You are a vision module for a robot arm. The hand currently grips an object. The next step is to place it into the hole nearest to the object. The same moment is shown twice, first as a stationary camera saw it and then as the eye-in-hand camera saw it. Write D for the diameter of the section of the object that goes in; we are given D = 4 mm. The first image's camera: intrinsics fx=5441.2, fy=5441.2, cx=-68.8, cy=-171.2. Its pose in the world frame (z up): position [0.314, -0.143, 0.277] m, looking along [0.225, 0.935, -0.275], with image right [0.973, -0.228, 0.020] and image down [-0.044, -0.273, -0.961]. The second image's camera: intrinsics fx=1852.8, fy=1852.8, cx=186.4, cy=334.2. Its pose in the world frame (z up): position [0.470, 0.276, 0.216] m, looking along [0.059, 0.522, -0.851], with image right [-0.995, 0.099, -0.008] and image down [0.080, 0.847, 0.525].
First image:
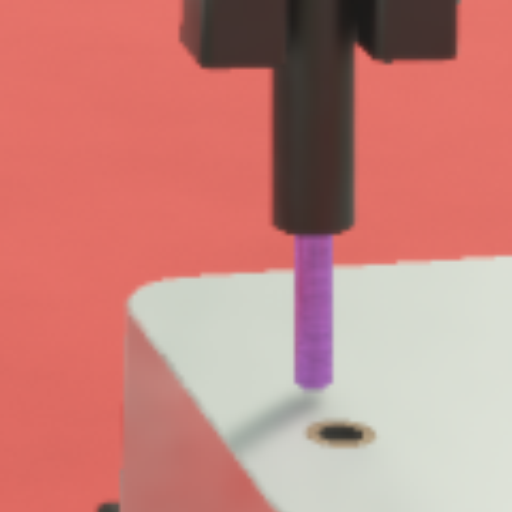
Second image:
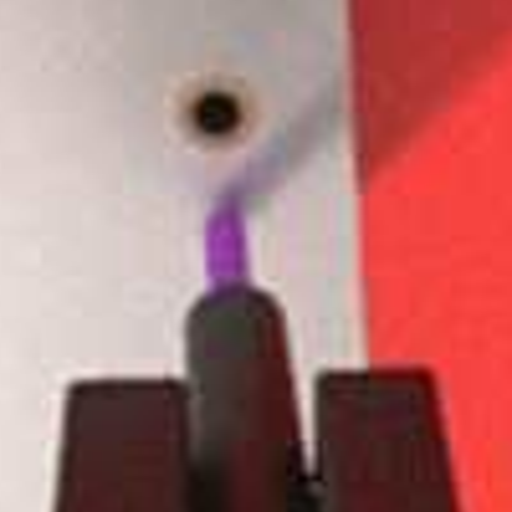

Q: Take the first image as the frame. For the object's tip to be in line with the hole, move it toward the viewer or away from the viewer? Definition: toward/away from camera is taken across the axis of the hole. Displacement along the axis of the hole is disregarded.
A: toward
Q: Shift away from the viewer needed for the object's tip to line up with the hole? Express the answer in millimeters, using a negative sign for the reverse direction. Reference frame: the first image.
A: -10.2
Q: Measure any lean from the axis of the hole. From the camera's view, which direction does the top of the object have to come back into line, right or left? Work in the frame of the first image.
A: Right
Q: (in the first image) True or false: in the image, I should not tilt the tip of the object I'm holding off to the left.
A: False
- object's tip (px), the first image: x=313, y=385
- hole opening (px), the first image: x=340, y=434
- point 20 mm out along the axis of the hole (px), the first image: x=348, y=248
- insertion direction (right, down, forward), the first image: [-0.02, 0.96, 0.28]
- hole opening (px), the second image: x=216, y=113
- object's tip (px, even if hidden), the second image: x=223, y=225
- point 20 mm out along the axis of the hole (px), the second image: x=218, y=221
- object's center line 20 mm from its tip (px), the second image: x=236, y=341
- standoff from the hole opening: 1.1 mm
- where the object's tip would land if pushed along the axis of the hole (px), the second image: x=223, y=219
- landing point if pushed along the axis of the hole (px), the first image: x=313, y=395
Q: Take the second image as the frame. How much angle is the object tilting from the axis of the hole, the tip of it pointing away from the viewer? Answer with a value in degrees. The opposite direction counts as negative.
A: 0
